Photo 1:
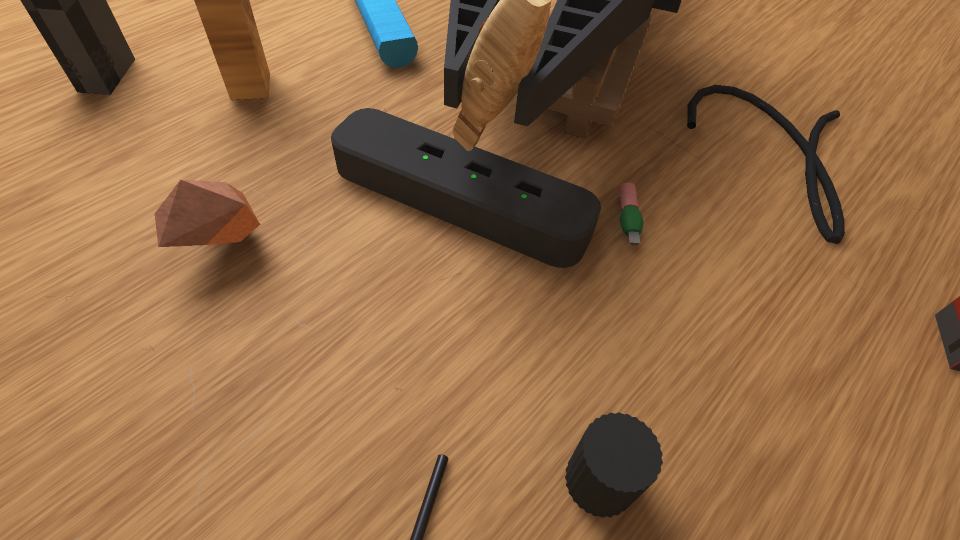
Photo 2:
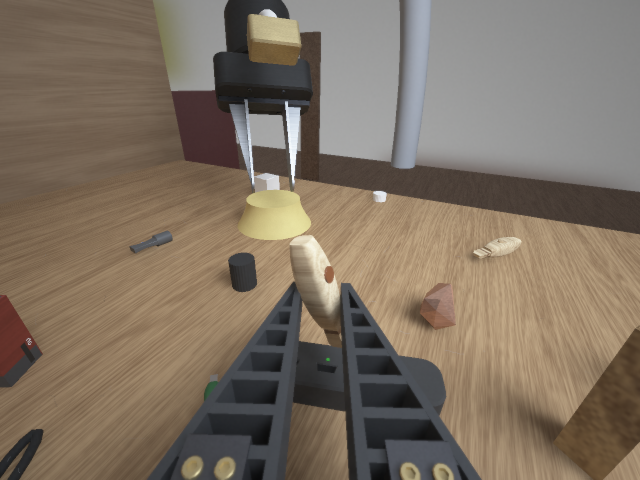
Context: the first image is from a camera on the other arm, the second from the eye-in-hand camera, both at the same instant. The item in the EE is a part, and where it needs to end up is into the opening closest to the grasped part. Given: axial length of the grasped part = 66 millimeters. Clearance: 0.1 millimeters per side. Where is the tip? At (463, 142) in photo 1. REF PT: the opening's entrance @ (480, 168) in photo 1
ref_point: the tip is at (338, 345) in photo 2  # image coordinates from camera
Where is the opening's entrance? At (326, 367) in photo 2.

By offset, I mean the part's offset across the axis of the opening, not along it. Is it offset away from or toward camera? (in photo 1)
Toward
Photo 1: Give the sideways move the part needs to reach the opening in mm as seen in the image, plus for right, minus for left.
+6.9 mm
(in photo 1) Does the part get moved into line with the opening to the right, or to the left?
right
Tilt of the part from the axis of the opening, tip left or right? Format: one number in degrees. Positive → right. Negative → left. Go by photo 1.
-16
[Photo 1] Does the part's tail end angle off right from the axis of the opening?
yes
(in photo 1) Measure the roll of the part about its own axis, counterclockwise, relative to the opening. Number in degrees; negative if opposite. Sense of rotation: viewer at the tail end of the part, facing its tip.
-15
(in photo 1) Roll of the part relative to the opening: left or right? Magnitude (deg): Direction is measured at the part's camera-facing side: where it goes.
left, 15°
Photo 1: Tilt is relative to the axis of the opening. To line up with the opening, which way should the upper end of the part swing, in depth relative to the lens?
Away from the lens
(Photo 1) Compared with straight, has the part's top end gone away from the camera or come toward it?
Toward
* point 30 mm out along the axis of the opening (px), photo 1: (484, 105)
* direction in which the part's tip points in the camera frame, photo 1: [-0.32, 0.44, 0.84]
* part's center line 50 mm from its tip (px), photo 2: (311, 269)
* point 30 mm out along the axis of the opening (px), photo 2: (328, 328)
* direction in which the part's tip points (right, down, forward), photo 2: [0.28, 0.87, 0.40]
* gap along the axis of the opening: 14.0 mm
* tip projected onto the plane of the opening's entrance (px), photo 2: (337, 362)
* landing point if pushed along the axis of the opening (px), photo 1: (462, 170)
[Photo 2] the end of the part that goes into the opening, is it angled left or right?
right
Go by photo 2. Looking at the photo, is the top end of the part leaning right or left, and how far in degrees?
Left, 17°
